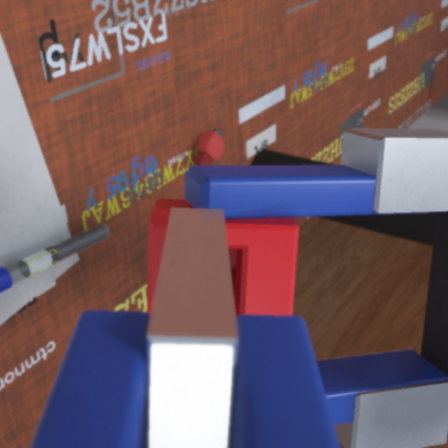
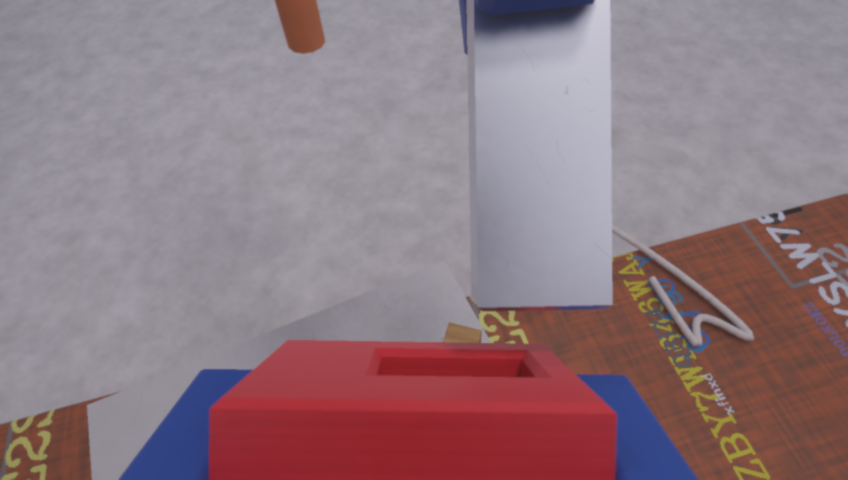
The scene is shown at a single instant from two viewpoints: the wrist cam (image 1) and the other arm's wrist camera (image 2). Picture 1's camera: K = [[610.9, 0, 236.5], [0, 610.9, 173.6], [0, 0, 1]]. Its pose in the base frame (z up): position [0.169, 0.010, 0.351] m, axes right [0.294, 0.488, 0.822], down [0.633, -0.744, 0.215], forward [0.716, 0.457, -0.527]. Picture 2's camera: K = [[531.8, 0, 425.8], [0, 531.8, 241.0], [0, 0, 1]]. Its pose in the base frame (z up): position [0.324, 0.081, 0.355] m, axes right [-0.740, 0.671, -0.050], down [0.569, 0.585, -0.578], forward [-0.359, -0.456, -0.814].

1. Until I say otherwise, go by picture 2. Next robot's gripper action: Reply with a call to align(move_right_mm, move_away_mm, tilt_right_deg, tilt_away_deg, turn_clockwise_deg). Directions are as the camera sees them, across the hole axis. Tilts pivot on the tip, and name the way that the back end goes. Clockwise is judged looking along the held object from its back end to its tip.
align(-14.1, -6.4, 2, 0, 0)

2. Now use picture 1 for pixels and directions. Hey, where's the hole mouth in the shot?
x=210, y=298

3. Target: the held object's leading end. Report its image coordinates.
x=195, y=253

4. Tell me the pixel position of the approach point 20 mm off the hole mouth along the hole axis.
x=210, y=332

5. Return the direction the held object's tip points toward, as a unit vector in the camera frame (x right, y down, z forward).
[-0.05, -0.22, 0.97]

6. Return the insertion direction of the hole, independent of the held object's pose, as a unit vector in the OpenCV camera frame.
[-0.05, -0.18, 0.98]

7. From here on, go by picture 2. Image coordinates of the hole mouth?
x=454, y=361

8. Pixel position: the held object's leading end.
x=537, y=305

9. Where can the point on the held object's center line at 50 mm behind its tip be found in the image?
x=534, y=22

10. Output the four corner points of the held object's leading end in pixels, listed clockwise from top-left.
x=476, y=302, x=586, y=300, x=605, y=309, x=482, y=311

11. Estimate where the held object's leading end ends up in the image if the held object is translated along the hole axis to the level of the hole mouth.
x=536, y=356

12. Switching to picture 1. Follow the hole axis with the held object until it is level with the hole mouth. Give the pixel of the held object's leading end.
x=196, y=241

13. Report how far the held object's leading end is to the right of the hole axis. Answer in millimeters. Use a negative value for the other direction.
-3.6
